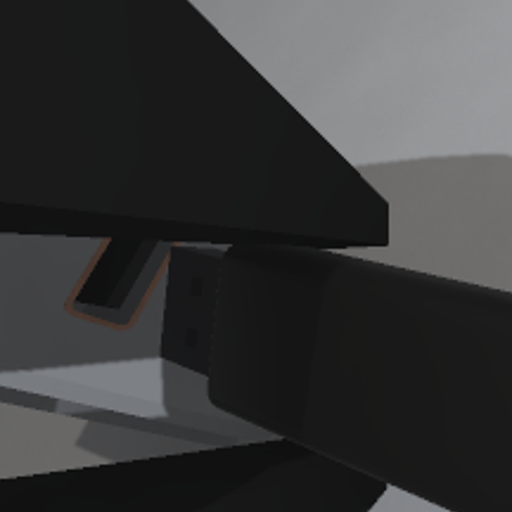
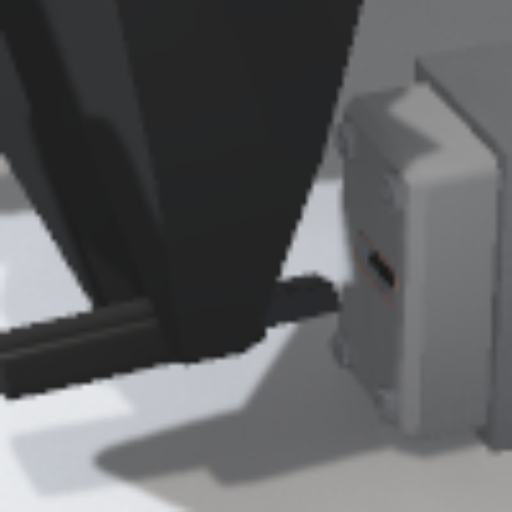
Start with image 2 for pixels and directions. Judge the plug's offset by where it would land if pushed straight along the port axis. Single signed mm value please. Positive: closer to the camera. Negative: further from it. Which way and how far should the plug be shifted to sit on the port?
4.1

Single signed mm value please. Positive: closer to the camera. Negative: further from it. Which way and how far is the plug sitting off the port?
-4.1

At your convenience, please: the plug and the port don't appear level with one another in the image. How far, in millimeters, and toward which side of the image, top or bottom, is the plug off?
Toward the bottom, 1.9 mm

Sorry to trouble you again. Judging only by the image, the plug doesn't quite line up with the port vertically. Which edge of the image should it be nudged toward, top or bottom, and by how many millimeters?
Top, 1.9 mm

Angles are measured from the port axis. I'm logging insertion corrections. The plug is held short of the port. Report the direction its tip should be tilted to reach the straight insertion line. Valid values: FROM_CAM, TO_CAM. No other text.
FROM_CAM
